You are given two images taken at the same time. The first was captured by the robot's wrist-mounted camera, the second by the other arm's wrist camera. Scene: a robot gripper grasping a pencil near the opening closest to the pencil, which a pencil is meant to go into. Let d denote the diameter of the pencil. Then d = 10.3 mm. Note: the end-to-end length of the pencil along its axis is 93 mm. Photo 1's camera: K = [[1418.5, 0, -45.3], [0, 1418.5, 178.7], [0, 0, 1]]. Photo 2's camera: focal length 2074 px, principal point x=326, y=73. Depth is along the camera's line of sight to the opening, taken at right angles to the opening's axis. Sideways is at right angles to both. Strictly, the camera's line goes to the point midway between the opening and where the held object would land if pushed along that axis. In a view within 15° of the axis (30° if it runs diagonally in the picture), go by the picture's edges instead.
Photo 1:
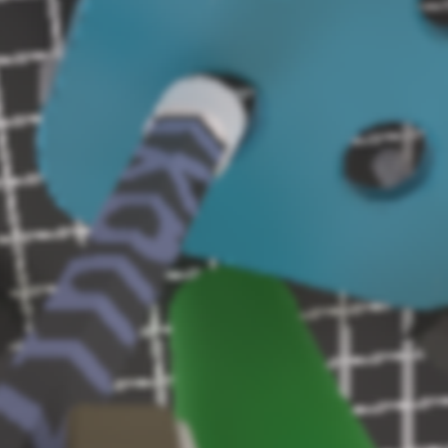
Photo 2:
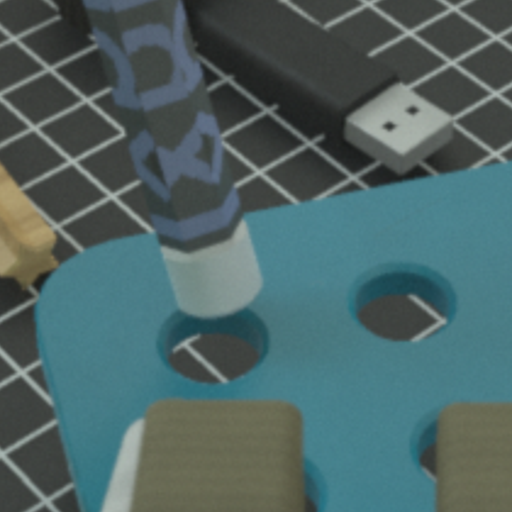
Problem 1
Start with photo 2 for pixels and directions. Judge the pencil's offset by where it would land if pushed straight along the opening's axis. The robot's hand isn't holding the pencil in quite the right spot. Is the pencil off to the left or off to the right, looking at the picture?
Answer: It's off to the right.
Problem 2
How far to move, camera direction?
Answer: 3.1 mm toward the camera.
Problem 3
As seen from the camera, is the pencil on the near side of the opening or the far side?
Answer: far
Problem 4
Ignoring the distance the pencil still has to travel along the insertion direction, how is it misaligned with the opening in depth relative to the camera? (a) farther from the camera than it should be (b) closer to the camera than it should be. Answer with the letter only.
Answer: a
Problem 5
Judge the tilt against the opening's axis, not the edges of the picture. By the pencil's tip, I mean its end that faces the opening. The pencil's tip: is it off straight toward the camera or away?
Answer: Toward, by 16.6°.
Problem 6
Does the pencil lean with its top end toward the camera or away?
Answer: away
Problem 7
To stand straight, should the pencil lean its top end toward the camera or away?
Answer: toward
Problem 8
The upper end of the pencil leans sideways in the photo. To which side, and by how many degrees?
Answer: Left, 13.4°
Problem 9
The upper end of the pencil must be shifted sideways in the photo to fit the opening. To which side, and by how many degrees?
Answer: Right, 13.4°
